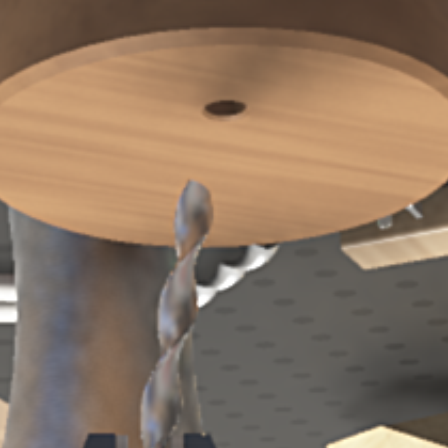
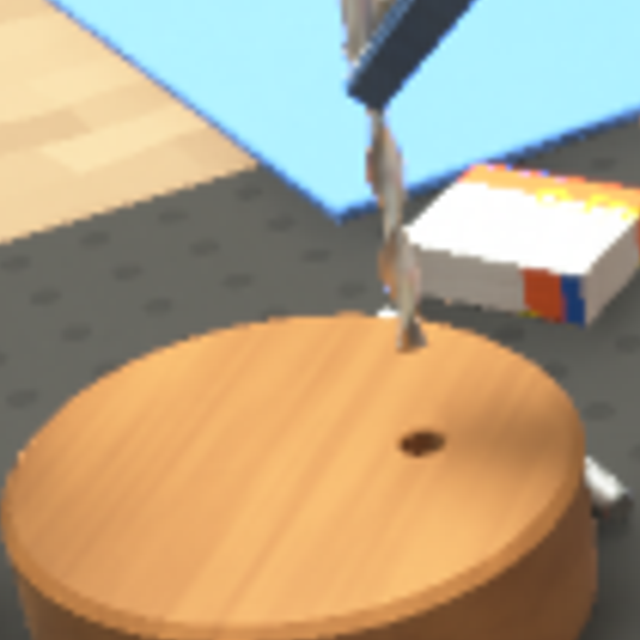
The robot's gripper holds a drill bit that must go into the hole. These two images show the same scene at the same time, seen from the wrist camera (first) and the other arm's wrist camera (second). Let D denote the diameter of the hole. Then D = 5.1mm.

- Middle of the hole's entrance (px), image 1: (225, 110)
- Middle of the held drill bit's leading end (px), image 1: (198, 188)
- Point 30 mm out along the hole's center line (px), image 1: (235, 348)
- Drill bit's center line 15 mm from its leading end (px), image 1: (178, 307)
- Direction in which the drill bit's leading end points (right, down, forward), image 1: [0.18, -0.85, 0.49]
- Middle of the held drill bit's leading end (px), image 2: (411, 348)
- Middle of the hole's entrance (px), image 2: (421, 441)
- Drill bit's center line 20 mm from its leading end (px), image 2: (386, 180)
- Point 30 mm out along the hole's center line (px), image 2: (387, 211)
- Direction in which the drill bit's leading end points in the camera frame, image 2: [0.06, 0.88, 0.47]
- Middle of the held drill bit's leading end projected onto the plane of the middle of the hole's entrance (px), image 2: (423, 424)
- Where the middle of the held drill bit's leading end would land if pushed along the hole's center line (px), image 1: (196, 109)

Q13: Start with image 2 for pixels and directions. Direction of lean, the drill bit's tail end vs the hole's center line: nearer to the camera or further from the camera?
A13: Further

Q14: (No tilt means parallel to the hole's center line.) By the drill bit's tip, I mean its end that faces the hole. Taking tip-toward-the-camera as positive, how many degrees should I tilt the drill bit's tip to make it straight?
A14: -11 degrees

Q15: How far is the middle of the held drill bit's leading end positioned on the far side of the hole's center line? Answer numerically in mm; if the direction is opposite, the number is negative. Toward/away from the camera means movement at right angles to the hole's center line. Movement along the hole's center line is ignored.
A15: 3.7

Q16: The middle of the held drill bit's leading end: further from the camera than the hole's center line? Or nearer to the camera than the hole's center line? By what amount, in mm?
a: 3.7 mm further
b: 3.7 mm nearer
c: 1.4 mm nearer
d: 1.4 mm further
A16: a
